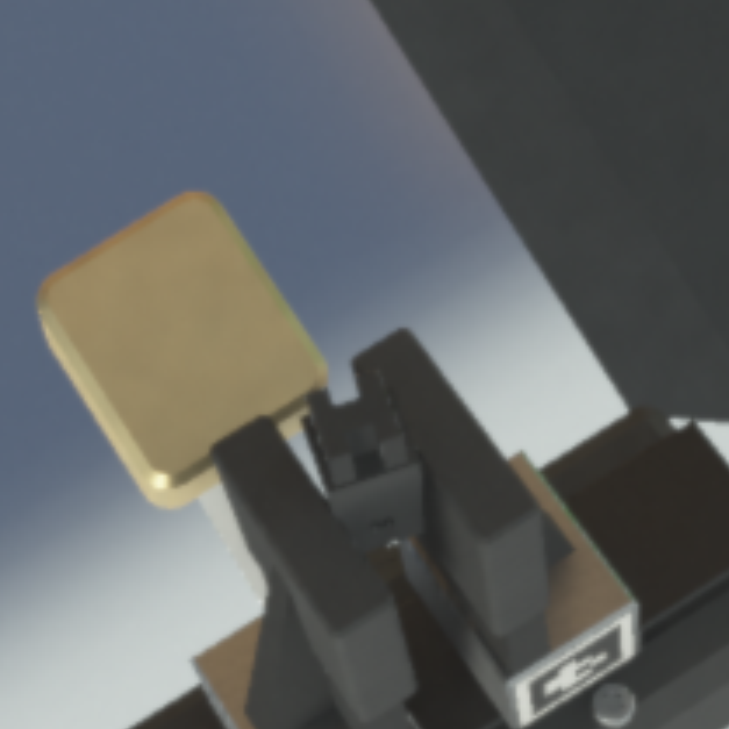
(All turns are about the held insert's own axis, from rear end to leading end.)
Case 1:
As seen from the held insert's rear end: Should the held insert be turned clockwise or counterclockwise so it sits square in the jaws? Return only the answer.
Clockwise
